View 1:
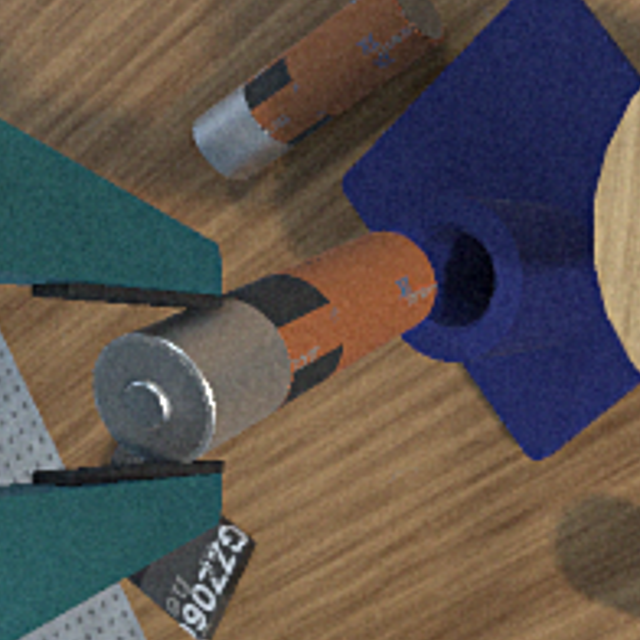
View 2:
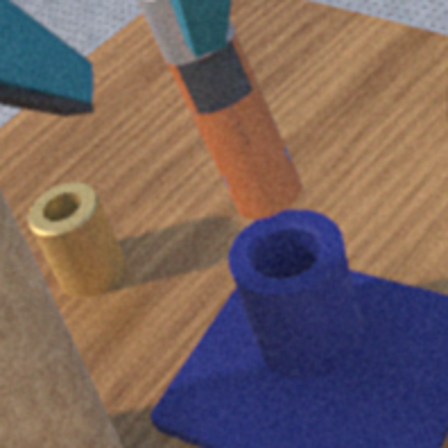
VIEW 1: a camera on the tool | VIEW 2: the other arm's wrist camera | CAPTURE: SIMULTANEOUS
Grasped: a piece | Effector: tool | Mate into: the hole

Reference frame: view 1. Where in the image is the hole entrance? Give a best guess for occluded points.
(448, 279)

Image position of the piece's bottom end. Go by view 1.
(390, 280)

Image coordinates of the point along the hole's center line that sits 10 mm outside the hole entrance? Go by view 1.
(420, 279)

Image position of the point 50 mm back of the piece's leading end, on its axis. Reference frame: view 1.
(221, 366)

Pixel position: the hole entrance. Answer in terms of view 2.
(285, 249)

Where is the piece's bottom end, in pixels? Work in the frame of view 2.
(270, 198)

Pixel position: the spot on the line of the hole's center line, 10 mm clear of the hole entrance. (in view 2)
(278, 224)

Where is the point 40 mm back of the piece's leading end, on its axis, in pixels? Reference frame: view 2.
(211, 68)

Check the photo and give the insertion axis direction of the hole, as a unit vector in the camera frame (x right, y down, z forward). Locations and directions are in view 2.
[0.08, 0.66, 0.74]

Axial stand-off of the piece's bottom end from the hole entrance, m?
0.020 m

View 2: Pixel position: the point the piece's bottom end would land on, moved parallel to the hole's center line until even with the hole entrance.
(285, 250)

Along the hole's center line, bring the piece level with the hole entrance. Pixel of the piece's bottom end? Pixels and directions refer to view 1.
(449, 278)

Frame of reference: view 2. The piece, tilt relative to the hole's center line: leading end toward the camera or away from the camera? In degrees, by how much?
Toward, 11°

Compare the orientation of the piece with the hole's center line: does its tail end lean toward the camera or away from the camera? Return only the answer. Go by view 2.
Away

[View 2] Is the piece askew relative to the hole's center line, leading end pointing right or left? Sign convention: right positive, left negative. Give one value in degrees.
9

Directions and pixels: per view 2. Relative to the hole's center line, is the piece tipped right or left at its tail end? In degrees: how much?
Left, 9°
